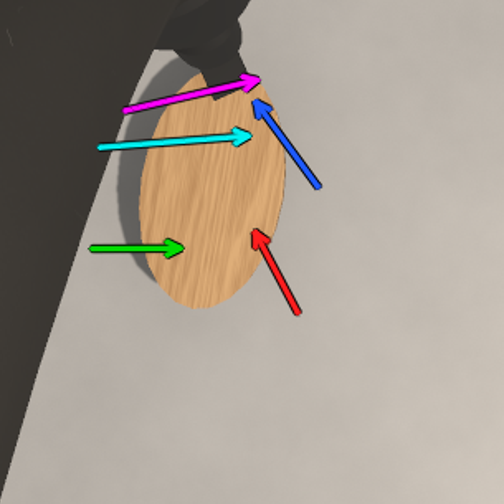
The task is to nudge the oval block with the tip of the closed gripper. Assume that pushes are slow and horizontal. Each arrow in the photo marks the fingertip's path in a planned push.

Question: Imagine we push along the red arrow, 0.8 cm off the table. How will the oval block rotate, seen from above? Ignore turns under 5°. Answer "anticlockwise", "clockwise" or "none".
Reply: none
